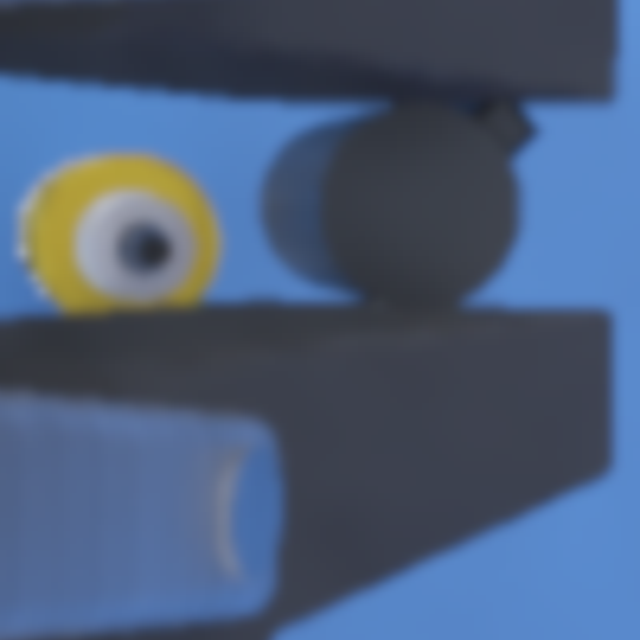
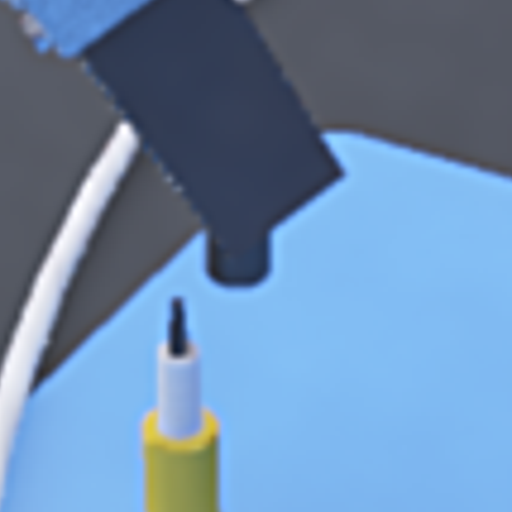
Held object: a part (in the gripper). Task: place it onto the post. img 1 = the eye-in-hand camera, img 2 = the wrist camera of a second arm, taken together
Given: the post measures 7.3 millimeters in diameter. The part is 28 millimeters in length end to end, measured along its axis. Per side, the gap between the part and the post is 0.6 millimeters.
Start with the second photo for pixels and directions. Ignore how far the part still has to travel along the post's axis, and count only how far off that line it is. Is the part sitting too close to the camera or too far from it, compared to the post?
Too far
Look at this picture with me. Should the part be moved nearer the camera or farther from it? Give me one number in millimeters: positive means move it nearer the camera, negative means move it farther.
+7.2 mm
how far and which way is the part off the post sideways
9.5 mm right
